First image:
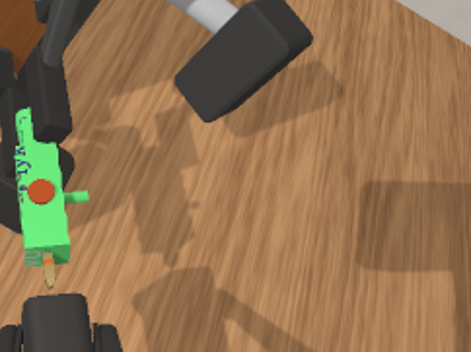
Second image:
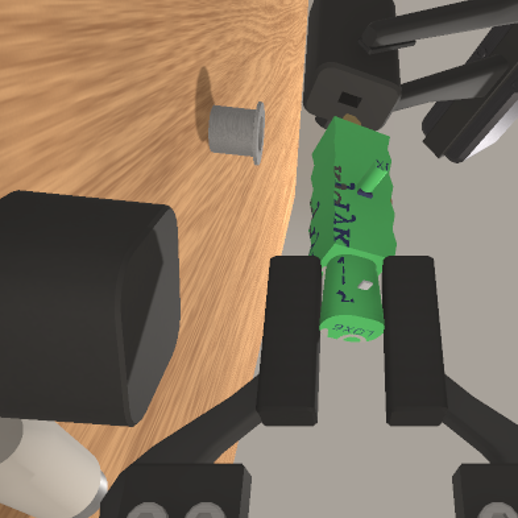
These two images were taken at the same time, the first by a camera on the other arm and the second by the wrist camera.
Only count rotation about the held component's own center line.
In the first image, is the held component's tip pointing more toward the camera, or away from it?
Toward
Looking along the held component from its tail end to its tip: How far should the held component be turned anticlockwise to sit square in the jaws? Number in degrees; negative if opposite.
26
